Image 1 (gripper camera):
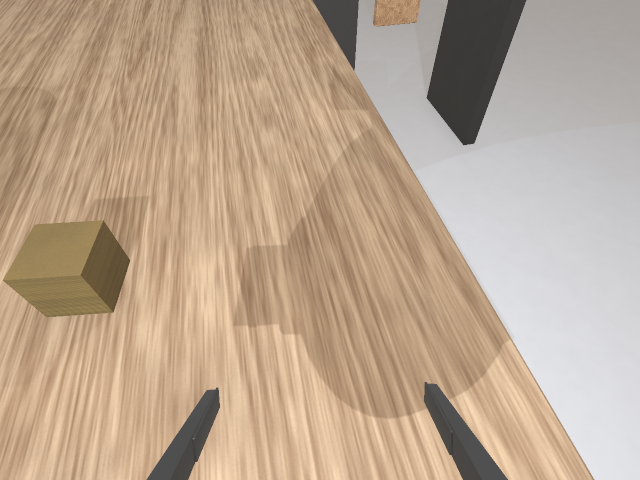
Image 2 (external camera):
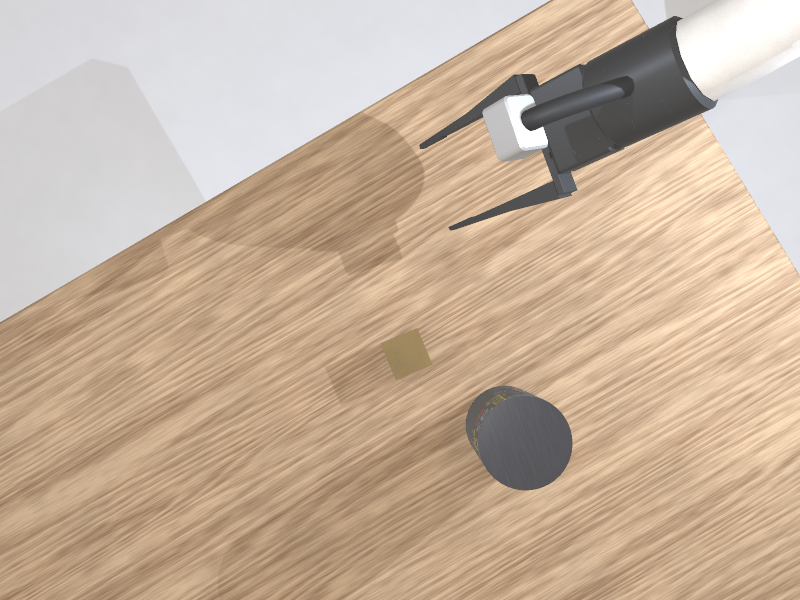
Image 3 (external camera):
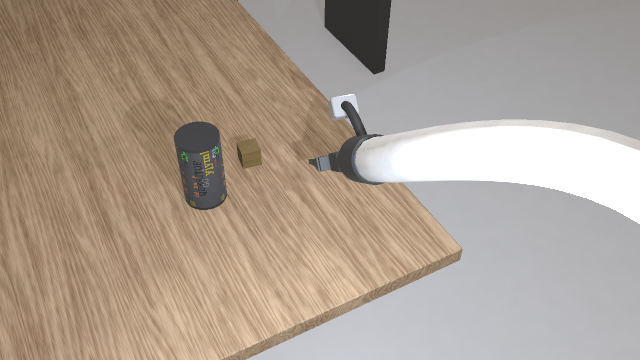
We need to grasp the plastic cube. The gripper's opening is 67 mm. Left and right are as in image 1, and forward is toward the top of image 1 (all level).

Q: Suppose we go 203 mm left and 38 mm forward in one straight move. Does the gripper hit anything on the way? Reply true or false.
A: true
